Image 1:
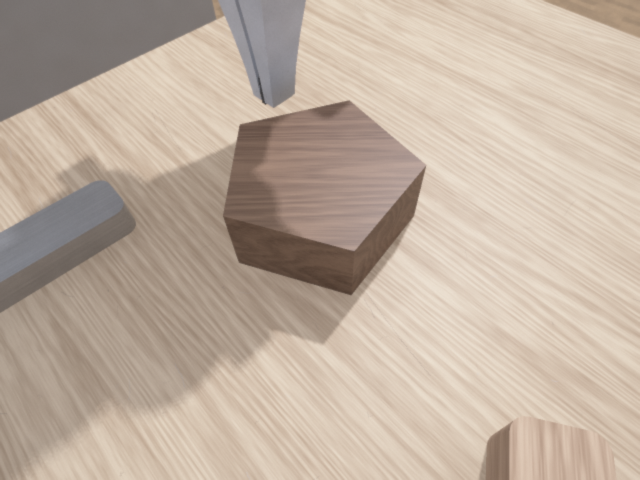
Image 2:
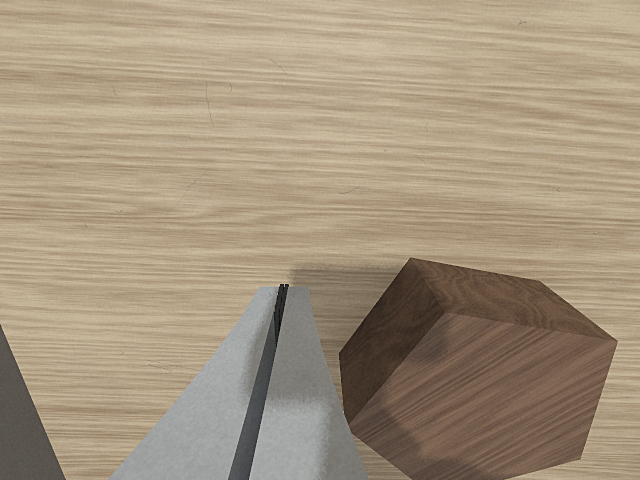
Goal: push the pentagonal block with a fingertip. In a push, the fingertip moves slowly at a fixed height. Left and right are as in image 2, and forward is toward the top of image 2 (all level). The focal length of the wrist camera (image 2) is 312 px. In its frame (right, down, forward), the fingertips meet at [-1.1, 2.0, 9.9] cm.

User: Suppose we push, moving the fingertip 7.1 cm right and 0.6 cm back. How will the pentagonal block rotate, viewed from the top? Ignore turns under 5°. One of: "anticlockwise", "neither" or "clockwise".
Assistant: clockwise

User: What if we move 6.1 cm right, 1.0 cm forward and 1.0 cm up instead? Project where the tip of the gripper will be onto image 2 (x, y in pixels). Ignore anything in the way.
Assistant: [501, 294]
